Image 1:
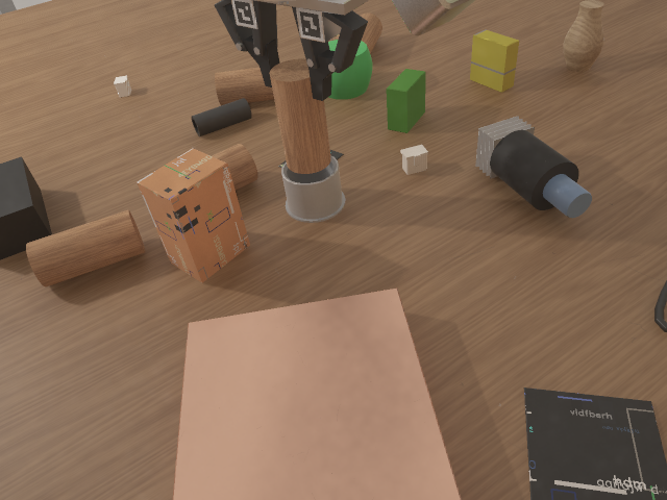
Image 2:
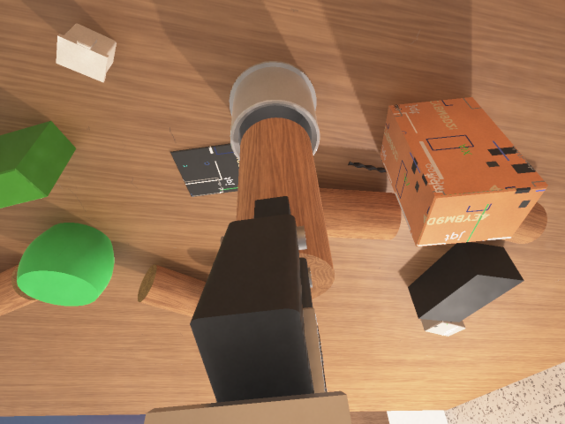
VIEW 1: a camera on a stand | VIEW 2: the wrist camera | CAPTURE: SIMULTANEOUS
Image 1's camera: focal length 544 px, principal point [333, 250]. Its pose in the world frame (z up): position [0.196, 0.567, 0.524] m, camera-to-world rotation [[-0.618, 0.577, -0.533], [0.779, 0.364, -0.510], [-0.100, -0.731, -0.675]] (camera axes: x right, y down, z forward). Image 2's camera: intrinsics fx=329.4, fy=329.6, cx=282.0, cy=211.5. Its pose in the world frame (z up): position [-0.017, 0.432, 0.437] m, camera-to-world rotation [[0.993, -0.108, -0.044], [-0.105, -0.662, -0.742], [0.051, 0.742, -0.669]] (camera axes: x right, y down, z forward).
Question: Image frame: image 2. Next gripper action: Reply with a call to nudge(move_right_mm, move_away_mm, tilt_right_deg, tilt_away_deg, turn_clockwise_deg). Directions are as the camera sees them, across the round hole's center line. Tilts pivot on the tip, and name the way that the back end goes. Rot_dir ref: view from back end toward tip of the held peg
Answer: nudge(0.0, 0.0, 0, 0, 0)
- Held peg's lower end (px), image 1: [308, 160]
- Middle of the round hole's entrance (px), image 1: [309, 167]
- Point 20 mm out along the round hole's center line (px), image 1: [305, 141]
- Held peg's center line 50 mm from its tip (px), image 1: [298, 91]
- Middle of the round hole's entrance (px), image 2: [275, 141]
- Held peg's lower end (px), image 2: [275, 148]
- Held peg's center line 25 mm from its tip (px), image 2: [278, 189]
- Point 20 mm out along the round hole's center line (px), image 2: [277, 171]
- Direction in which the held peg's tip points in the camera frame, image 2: [-0.05, -0.74, 0.67]
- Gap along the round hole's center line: 5 mm
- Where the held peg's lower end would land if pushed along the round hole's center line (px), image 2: [275, 141]
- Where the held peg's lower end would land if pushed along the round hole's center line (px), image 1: [309, 167]
